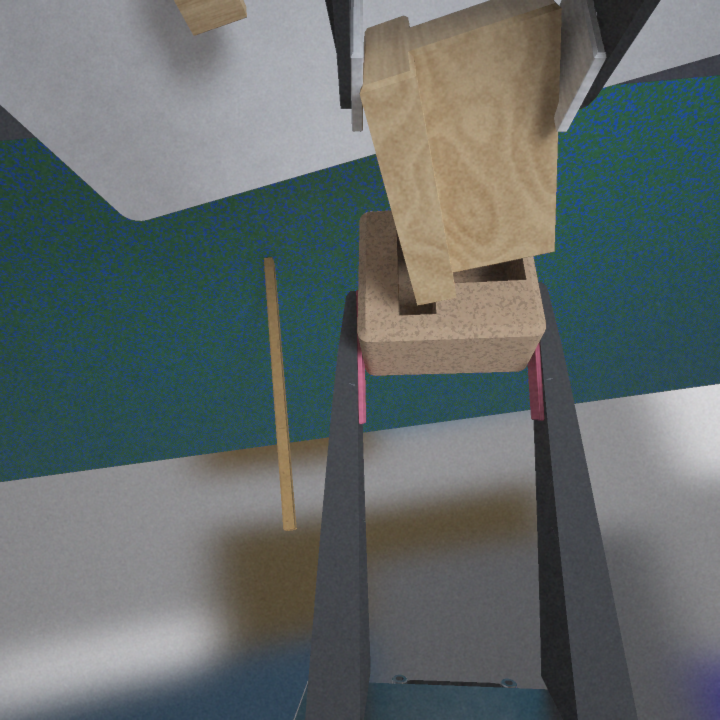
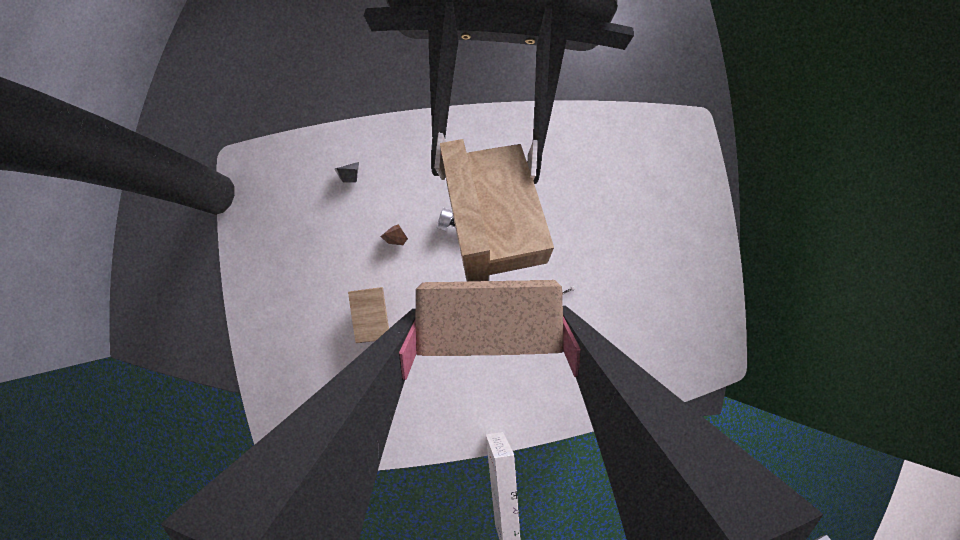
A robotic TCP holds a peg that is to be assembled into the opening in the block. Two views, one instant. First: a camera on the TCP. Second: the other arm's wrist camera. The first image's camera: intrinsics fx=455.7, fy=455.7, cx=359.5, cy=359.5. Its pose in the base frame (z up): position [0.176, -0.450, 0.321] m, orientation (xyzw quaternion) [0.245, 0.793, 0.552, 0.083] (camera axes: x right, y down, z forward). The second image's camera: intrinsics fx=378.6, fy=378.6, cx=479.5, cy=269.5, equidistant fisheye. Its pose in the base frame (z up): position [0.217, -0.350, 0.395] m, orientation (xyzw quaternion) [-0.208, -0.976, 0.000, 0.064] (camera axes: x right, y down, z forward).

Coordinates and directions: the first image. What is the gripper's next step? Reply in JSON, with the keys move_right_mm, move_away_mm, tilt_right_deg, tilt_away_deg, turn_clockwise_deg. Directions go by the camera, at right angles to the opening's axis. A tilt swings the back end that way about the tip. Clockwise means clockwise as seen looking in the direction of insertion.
{"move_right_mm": -4.7, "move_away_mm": 1.7, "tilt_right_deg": 14, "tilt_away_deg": -11, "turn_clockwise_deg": 2}
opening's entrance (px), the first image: (459, 260)
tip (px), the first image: (478, 250)
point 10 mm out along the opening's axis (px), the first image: (462, 235)
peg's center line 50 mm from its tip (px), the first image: (451, 29)
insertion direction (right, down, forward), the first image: [0.10, 0.44, 0.89]
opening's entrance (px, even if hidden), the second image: (498, 284)
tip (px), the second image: (509, 265)
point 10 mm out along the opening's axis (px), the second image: (497, 259)
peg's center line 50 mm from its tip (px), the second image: (482, 160)
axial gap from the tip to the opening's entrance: 7.0 mm
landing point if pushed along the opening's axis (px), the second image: (509, 284)
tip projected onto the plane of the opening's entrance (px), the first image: (475, 267)
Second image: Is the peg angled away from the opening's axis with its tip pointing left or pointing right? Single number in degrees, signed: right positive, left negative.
+12
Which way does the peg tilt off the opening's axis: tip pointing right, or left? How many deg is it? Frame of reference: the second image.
right, 12°
